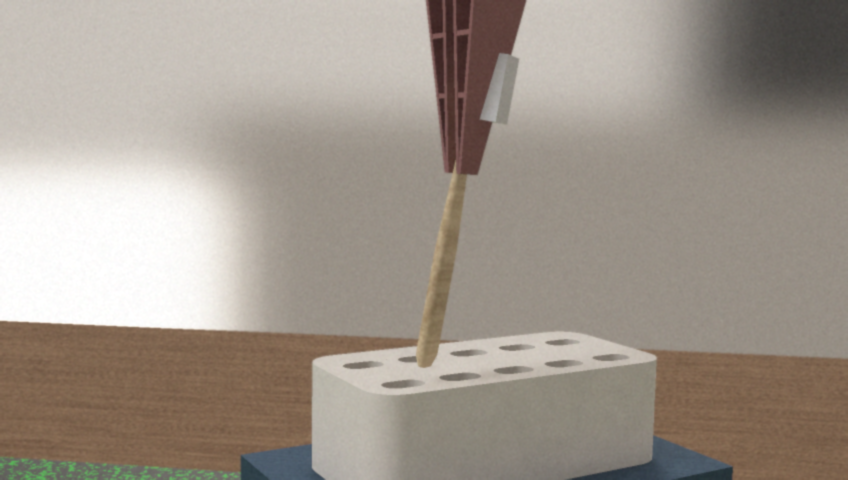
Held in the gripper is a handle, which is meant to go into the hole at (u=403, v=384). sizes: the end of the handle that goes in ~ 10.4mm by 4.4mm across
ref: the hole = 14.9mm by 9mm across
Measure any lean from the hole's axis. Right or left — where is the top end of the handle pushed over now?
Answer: It is pushed over to the right.
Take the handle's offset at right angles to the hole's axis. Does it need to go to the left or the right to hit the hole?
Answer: left
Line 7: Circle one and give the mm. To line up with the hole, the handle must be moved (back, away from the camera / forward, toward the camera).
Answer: Forward, toward the camera, 4.0 mm
